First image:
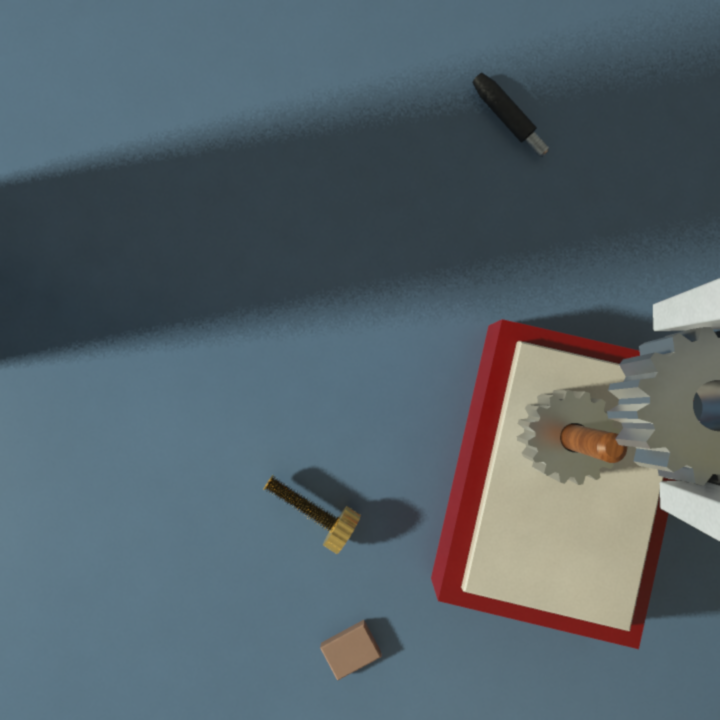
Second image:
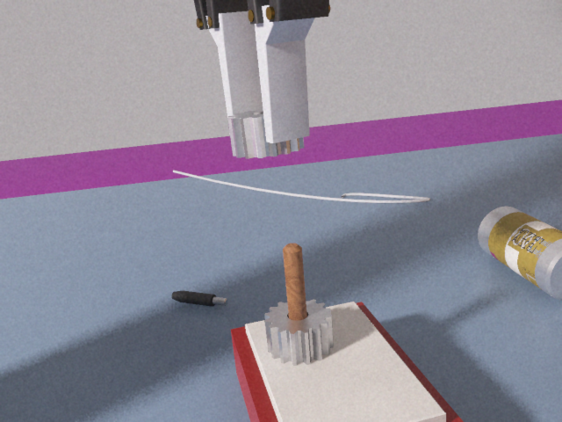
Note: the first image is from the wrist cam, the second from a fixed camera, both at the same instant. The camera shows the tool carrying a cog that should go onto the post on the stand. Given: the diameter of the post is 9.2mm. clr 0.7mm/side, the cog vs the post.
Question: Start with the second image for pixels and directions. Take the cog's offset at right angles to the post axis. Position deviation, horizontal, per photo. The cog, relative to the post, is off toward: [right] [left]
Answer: Left

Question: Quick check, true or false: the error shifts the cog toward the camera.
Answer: False

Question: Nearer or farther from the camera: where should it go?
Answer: nearer

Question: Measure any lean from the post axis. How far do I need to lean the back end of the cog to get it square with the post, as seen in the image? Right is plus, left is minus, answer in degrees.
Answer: 2°

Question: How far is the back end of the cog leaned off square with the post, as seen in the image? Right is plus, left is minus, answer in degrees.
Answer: -2°
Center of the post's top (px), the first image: (614, 448)
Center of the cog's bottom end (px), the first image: (679, 406)
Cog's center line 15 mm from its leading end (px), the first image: (712, 405)
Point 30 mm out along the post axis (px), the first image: (658, 460)
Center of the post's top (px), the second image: (292, 245)
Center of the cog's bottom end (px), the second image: (268, 150)
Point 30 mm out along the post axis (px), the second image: (286, 184)
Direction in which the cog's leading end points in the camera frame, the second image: [0.12, 0.95, 0.29]
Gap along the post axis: 43.8 mm
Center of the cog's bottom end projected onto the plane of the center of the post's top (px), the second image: (276, 236)
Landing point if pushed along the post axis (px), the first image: (610, 401)
